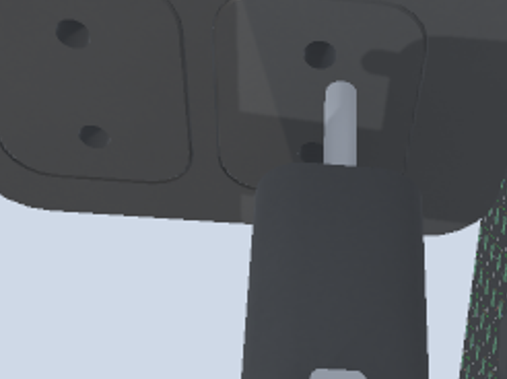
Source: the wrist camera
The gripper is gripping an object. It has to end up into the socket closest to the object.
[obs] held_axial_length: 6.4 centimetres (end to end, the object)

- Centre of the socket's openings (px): (316, 107)
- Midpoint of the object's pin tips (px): (336, 142)
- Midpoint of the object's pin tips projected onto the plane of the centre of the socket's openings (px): (337, 108)
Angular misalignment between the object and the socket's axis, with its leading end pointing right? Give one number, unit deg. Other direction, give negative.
0
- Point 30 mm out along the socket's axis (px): (310, 263)
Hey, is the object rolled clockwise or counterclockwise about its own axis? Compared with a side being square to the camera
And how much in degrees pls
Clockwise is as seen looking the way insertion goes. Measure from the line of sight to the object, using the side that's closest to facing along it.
Clockwise, 3°
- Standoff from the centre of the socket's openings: 7.1 mm
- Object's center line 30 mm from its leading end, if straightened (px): (332, 307)
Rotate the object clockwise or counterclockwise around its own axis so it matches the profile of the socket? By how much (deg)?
0°
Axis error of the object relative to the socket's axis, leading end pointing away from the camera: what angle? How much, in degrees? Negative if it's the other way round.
0
